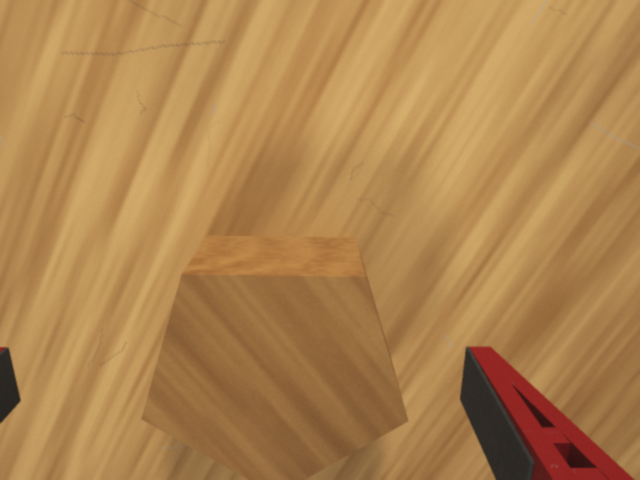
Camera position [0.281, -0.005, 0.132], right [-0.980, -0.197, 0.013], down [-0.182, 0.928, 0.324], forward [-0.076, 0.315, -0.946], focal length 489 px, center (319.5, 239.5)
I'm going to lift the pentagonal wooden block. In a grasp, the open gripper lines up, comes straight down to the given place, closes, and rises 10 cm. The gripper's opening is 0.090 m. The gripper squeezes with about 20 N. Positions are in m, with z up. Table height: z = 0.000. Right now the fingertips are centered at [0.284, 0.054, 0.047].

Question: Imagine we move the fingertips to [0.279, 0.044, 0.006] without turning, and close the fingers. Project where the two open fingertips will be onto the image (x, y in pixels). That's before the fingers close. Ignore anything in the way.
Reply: [121, 260] and [449, 260]

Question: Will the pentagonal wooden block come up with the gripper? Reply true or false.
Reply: true

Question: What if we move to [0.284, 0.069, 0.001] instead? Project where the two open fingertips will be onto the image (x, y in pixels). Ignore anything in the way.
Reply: [103, 327] and [404, 327]
